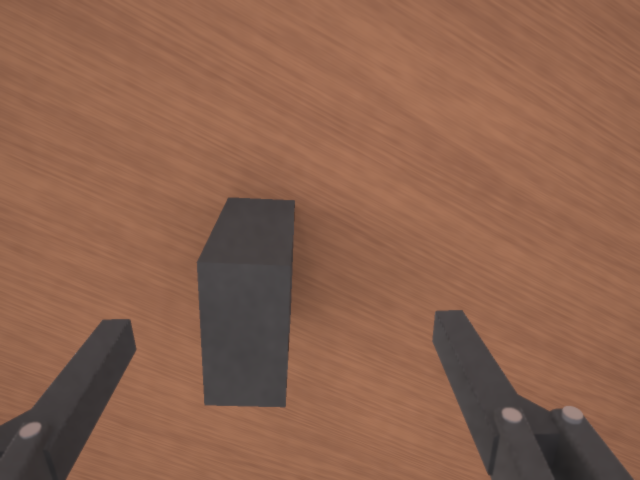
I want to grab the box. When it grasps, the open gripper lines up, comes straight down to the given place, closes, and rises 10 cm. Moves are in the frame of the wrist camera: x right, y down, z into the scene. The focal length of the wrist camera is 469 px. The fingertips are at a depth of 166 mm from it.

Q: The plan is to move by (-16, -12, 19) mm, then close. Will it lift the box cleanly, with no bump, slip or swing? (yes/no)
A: yes

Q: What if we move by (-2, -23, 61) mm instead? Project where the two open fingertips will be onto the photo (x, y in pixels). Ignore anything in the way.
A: (180, 261) and (399, 256)

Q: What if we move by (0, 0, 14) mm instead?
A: (148, 327) and (424, 320)
